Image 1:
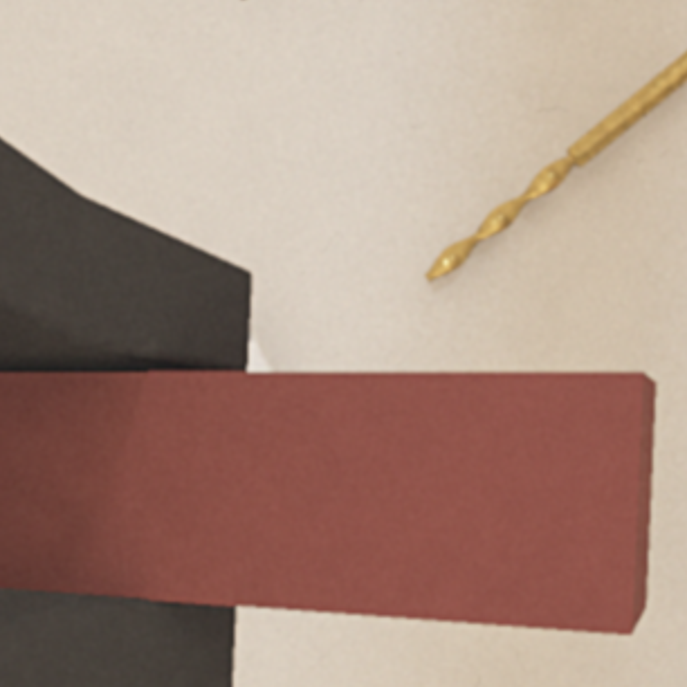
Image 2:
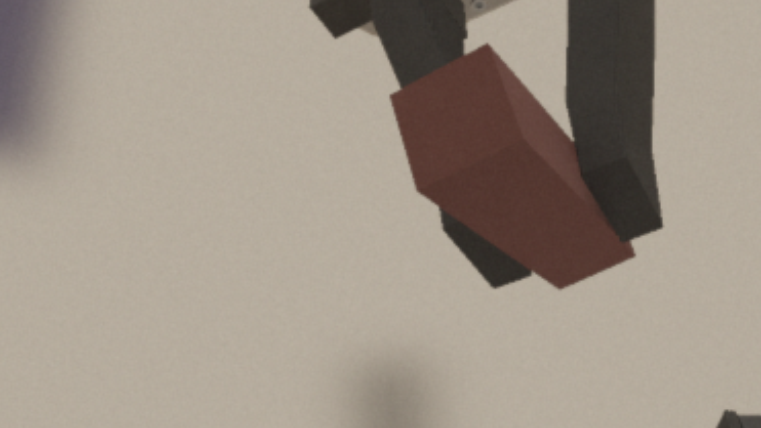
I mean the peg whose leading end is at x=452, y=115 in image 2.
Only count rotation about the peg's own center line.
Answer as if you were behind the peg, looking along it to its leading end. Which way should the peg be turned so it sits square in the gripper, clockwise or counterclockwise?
Counterclockwise
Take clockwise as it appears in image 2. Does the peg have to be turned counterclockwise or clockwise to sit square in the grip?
Clockwise
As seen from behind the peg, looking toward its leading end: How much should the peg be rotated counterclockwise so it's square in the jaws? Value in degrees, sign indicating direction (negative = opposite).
4
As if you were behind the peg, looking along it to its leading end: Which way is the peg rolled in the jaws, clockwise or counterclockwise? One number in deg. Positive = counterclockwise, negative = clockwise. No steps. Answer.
-4
